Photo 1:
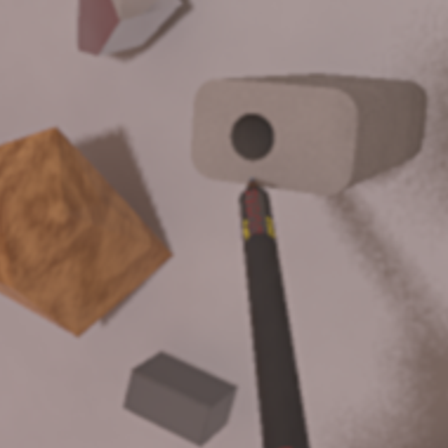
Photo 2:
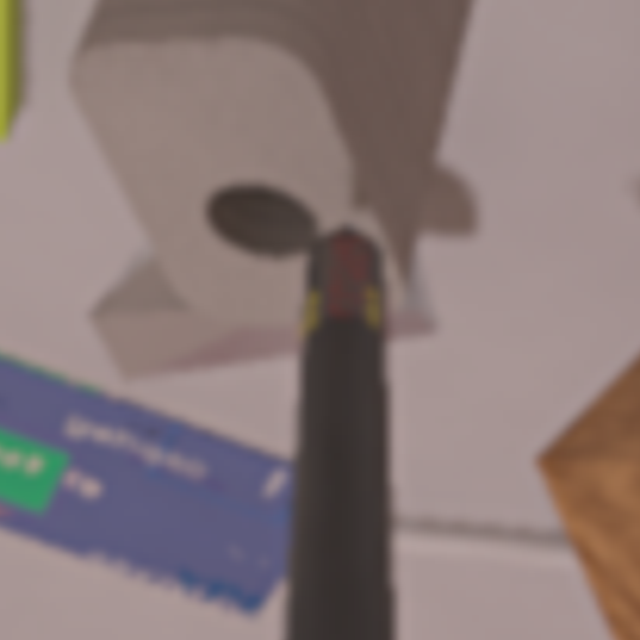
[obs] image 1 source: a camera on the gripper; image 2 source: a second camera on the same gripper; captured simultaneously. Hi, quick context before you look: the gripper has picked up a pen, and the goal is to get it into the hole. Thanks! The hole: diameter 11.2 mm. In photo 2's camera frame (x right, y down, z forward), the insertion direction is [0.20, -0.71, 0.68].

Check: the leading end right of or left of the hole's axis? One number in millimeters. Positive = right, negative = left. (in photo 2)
7.6
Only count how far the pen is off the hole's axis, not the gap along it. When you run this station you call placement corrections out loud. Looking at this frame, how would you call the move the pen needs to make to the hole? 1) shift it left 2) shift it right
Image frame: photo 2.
1
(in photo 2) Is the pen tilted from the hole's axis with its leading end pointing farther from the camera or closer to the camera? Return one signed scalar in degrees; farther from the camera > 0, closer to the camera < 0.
33
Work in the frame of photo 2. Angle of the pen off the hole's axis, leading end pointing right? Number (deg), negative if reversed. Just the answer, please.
-4
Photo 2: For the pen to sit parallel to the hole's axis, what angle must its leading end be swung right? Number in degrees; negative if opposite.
4
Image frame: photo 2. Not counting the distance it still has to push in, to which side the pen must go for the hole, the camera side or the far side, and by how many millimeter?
To the far side, 5.6 mm.
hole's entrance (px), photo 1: [252, 137]
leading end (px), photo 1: [251, 178]
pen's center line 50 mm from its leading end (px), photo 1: [268, 309]
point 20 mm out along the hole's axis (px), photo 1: [214, 144]
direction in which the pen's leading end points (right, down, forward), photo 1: [0.00, -0.51, 0.86]
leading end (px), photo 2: [346, 226]
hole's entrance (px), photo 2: [262, 221]
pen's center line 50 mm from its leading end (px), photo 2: [342, 475]
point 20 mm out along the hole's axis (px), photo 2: [209, 397]
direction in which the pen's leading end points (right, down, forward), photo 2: [0.00, -0.25, 0.97]
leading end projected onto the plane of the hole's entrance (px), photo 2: [351, 208]
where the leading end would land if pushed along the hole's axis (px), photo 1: [255, 177]
